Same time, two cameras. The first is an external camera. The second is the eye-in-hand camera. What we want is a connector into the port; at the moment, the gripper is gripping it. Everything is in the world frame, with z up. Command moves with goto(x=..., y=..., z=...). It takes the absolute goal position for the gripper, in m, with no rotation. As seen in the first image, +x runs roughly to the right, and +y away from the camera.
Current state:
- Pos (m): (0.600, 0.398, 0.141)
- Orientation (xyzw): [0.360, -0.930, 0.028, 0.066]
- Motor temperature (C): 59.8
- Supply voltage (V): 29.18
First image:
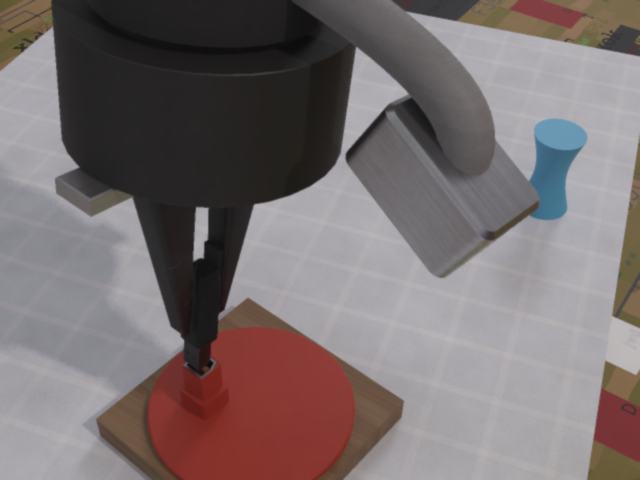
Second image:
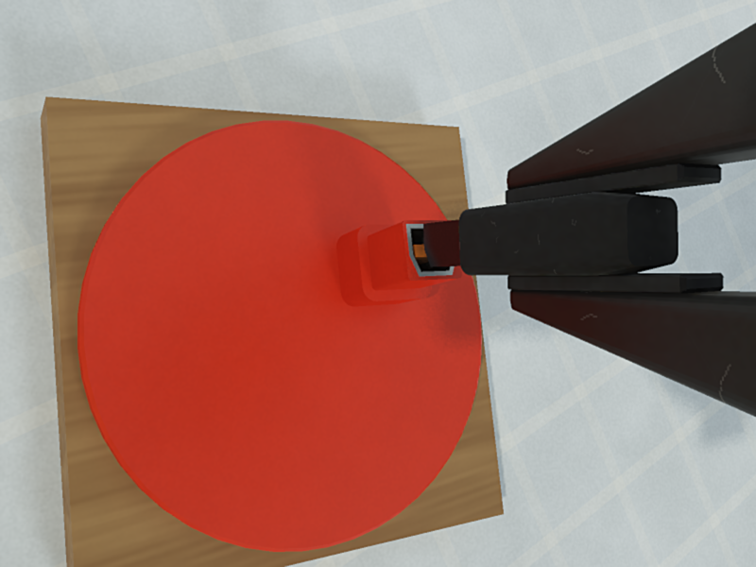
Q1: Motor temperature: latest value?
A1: 59.8 C

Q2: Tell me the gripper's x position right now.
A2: 0.600

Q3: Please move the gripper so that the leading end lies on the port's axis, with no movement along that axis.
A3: goto(x=0.601, y=0.398, z=0.141)
